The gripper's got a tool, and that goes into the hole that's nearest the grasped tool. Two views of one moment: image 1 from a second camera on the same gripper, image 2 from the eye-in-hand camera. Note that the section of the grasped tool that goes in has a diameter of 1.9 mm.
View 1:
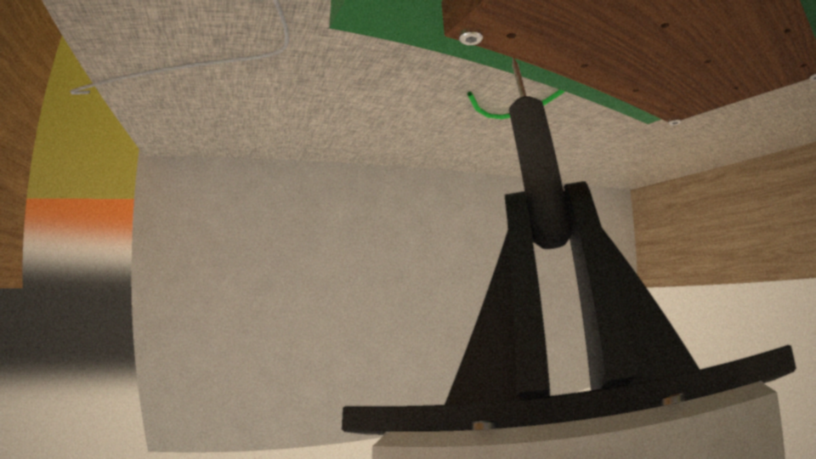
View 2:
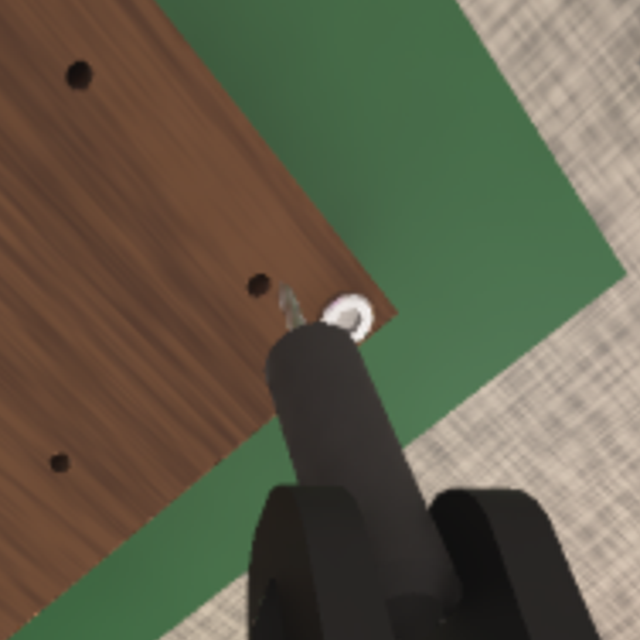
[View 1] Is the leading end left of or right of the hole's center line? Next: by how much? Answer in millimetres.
left, 0.5 mm
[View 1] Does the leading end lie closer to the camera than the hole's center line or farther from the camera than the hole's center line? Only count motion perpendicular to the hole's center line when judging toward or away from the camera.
farther
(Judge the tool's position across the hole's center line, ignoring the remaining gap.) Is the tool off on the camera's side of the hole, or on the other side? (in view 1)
the other side
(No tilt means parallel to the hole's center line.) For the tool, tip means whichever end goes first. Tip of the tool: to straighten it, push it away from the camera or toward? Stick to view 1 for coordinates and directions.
Toward
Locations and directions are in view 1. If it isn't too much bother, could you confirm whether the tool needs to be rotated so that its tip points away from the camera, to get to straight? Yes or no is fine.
No
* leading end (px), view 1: (513, 57)
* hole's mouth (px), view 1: (511, 35)
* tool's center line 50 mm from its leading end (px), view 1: (548, 217)
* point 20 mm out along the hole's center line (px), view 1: (520, 95)
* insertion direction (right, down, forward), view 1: [-0.04, -0.99, 0.12]
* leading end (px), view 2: (280, 282)
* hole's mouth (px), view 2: (259, 286)
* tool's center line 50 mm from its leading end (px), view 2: (383, 559)
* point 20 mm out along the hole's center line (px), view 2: (308, 346)
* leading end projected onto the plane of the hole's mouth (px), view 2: (266, 265)
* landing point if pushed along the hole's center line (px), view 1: (510, 40)
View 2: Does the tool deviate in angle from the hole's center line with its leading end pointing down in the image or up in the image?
up
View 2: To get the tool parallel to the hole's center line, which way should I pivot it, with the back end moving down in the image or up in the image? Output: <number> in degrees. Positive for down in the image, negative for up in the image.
-9
